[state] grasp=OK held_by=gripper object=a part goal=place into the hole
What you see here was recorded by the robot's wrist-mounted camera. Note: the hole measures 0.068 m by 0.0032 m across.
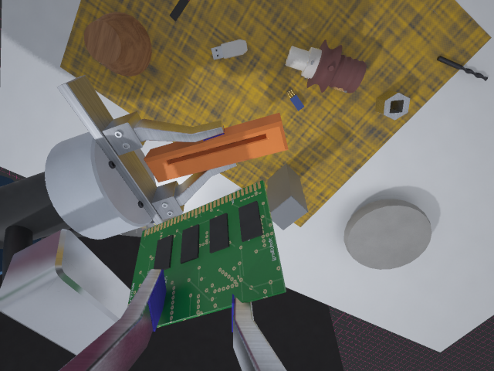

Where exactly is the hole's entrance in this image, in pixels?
(214, 150)

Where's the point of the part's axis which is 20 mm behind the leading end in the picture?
(197, 248)

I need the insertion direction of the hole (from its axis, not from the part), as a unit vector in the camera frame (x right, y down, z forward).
[0.02, -0.58, 0.81]

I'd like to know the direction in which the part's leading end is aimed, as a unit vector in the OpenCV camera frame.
[-0.11, -0.74, 0.66]

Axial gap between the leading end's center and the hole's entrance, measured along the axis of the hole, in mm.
54.8 mm

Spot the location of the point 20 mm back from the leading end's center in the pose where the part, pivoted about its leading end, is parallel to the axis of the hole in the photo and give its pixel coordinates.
(189, 242)

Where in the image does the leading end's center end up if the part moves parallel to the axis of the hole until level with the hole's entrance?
(214, 150)

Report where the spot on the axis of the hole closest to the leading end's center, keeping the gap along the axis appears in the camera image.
(199, 207)

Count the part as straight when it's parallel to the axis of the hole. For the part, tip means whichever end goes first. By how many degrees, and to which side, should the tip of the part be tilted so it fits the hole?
11° to the right

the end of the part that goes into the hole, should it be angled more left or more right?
right

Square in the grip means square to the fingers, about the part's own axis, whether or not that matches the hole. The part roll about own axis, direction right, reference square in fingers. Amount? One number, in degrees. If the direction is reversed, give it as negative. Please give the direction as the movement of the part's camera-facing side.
-29

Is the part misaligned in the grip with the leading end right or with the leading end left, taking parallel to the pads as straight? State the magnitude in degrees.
6° left

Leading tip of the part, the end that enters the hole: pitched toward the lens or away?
Toward the lens

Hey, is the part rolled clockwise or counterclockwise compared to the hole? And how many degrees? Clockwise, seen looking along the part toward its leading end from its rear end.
11° counterclockwise

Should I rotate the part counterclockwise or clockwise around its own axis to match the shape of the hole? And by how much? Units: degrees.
11° clockwise
